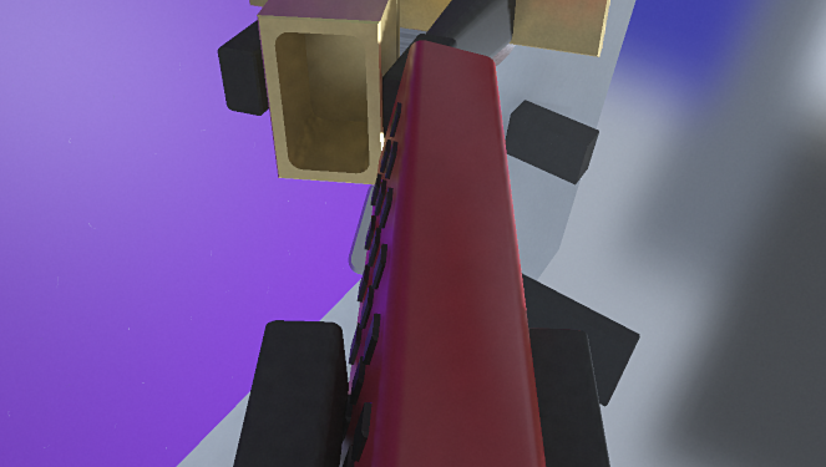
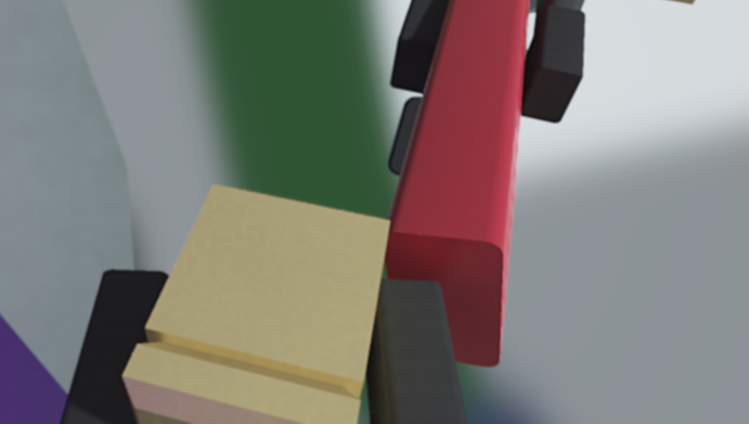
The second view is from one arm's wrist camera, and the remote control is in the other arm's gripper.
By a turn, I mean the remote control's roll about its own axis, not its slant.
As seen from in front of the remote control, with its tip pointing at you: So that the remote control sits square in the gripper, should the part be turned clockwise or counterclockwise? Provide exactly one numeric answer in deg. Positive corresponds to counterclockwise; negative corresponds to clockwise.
-14
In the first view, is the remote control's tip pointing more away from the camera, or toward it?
Away
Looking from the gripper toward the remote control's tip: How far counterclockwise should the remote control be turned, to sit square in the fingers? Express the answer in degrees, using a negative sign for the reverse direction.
14
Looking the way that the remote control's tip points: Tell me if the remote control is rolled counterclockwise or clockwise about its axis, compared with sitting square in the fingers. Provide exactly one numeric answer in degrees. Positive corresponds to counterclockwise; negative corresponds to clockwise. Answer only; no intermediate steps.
-14
